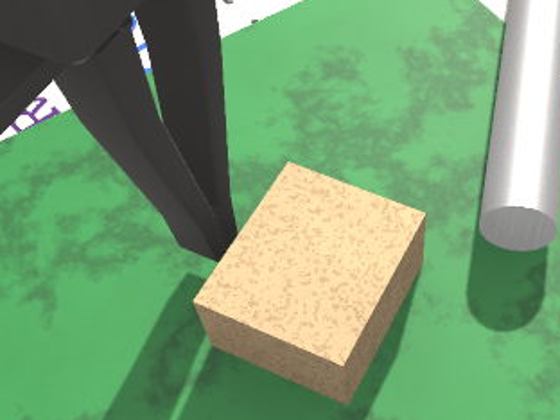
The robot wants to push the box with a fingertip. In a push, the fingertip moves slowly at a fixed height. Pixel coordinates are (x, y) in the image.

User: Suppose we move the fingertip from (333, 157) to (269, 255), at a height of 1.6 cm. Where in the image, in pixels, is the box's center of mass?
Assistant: (317, 280)

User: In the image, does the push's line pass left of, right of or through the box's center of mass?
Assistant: Left of it

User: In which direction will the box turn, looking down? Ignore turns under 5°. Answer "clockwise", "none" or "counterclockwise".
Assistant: counterclockwise
